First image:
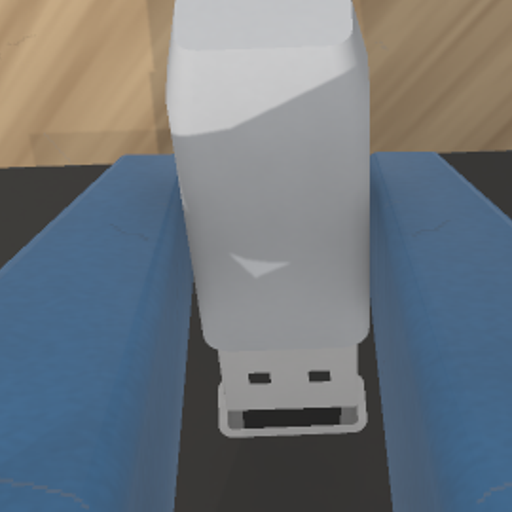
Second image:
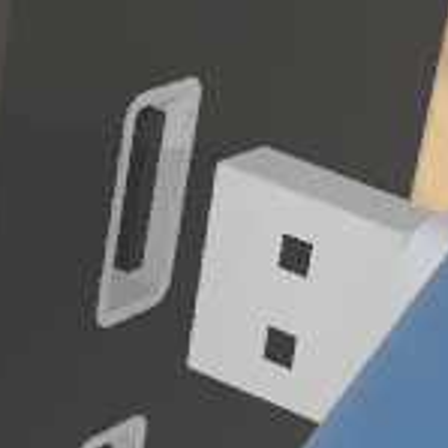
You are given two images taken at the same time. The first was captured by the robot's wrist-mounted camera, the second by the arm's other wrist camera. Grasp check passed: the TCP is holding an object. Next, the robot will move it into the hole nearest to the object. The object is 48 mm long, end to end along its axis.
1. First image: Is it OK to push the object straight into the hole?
No. Tilt the object's back end 2 degrees right, pivoting on its tip. Move the object 2.3 mm to the far side. Then push it straight in.

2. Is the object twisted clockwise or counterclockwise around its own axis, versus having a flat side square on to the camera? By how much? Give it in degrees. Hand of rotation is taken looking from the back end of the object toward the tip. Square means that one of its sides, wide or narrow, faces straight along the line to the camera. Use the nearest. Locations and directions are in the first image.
3 degrees clockwise
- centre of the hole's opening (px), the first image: (292, 404)
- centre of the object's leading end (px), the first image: (291, 388)
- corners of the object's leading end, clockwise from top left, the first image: (227, 369), (355, 365), (358, 407), (226, 412)
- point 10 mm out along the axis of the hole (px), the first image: (292, 348)
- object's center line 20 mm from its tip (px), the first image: (281, 261)
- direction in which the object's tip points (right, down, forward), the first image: [0.03, 0.62, 0.78]
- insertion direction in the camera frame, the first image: [-0.01, 0.63, 0.78]
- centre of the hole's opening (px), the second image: (148, 202)
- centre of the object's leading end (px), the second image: (223, 255)
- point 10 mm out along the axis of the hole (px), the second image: (297, 269)
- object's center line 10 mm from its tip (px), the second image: (379, 319)
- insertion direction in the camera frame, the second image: [-0.87, -0.37, 0.32]
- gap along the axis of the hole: 6.7 mm
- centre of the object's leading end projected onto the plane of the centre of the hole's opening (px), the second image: (123, 210)
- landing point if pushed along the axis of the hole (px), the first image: (291, 425)

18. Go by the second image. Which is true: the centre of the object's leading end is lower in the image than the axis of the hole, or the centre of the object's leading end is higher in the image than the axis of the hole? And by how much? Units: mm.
1.0 mm lower

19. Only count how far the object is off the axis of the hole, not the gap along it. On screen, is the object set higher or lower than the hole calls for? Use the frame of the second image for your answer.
lower
